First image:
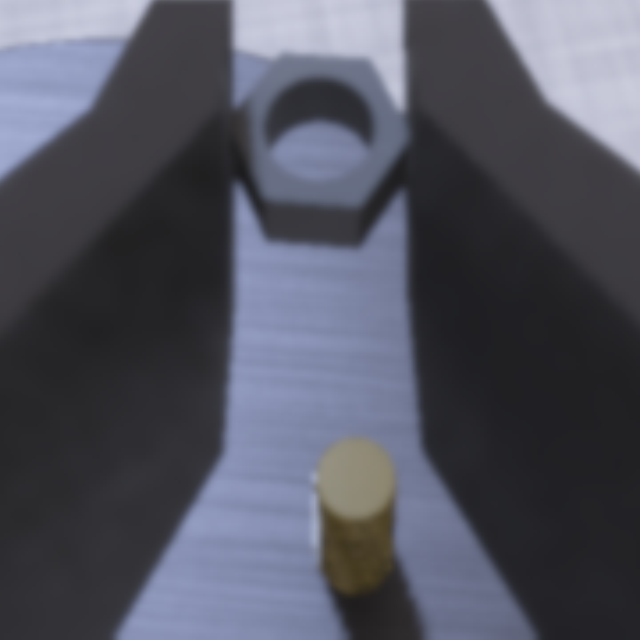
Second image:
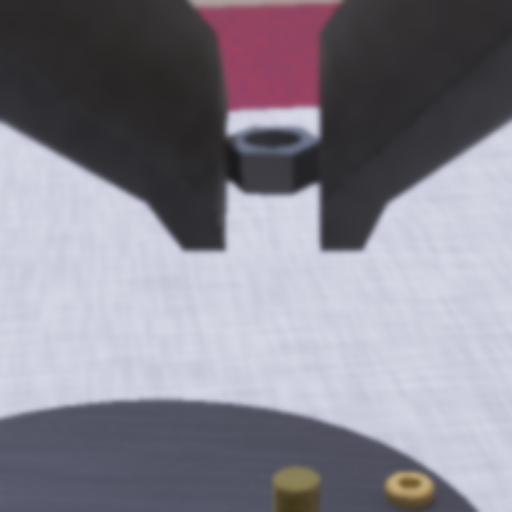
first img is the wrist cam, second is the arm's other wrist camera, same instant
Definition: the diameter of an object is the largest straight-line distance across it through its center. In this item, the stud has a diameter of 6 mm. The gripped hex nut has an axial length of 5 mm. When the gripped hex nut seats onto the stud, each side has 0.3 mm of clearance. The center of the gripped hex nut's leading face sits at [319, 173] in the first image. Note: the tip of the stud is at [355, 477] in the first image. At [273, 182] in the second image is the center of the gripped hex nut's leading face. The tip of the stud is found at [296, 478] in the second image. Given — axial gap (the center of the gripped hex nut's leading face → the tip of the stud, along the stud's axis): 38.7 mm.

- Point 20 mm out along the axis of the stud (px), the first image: [357, 332]
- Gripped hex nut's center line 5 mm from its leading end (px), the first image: [319, 127]
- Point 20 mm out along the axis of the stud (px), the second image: [295, 332]
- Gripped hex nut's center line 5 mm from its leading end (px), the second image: [272, 139]
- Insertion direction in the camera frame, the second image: [0.00, 0.90, 0.43]
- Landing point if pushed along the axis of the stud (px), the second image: [277, 477]
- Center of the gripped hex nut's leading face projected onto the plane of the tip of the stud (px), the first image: [322, 476]
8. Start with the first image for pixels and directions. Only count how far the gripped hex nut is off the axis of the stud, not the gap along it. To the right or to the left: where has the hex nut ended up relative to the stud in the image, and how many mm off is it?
To the left, 2 mm
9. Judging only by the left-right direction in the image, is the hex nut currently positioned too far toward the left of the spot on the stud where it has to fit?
Yes
